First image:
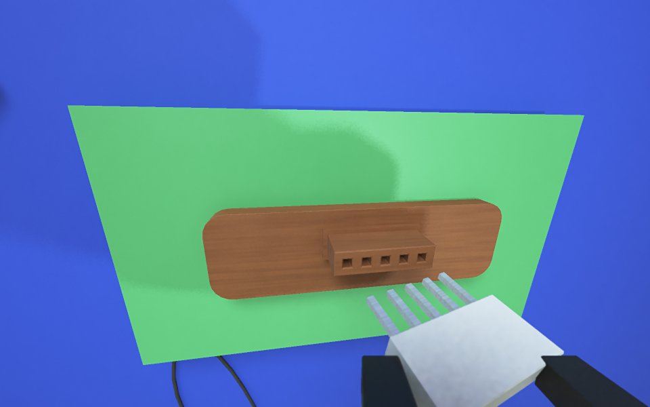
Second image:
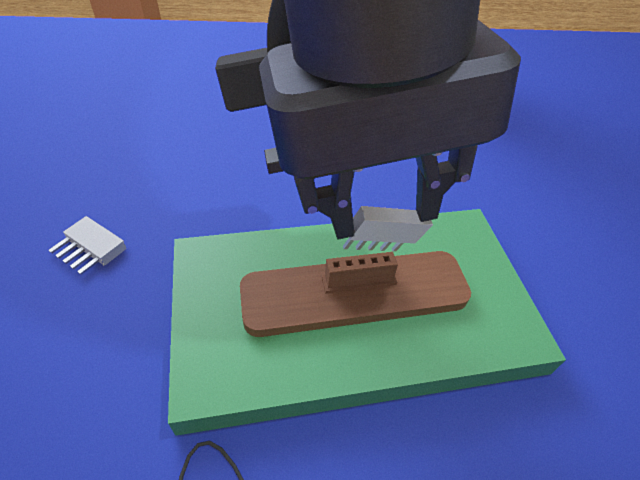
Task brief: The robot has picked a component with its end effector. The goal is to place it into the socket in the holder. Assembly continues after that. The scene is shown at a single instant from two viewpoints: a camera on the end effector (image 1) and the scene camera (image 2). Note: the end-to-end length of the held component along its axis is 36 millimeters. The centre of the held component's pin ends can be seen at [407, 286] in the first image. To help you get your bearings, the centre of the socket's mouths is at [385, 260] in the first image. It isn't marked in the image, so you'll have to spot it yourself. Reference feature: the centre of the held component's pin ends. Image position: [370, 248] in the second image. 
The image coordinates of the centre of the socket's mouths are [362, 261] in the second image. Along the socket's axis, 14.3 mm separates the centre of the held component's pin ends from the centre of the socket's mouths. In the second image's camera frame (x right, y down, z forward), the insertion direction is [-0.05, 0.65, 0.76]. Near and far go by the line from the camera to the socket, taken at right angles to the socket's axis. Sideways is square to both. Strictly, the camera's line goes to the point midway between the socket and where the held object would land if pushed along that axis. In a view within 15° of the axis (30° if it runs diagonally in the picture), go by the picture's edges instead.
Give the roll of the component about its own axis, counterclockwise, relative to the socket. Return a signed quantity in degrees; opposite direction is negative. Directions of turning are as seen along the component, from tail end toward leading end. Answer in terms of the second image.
0
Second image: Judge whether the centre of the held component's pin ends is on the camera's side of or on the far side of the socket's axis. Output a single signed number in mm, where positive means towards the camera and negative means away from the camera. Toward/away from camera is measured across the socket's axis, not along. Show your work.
The second image: leading end at [370, 248], socket at [362, 261]
The first image: leading end at [407, 286], socket at [385, 260]
Let g be the gap along the axis, d the offset away from the second image's camera, and s the offset to the right in the second image
s ≈ 3.1 mm
In the second image it looks 8.3 mm out along the axis: 0.63 g + 0.78 d - 0.01 s = 8.3
In the first image it looks 11.2 mm out along the axis: 0.62 g - 0.4 d + 0.68 s = 11.2
Solving: g = 14.2 mm, d = -0.8 mm
Final answer: 0.8
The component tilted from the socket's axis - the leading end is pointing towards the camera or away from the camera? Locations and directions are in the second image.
Away
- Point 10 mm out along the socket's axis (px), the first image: [396, 275]
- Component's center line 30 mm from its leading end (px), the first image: [485, 371]
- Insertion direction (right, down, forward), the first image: [-0.15, -0.30, 0.94]
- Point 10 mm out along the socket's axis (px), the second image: [364, 251]
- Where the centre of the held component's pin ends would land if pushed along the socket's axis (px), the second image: [366, 263]
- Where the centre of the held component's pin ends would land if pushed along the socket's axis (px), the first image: [391, 264]
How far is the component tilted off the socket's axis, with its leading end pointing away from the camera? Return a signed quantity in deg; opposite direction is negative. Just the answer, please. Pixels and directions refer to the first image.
-17
